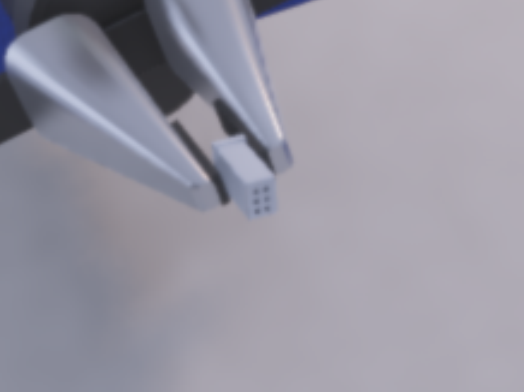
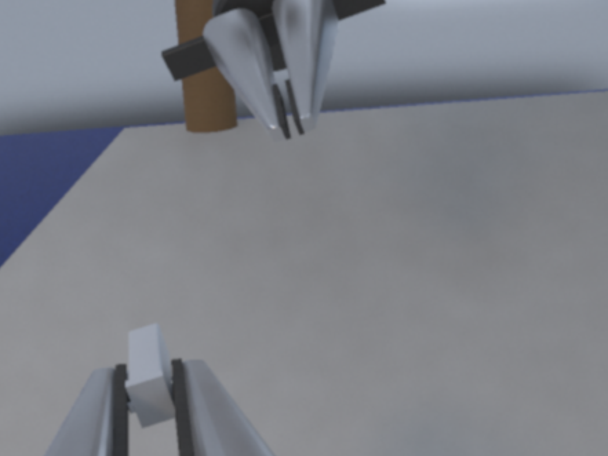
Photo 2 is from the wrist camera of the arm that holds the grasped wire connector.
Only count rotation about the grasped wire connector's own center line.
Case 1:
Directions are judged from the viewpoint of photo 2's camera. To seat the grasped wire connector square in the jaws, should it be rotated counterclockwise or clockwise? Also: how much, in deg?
15 deg clockwise

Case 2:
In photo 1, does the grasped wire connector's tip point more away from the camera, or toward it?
toward

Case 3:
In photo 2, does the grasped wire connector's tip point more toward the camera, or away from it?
away
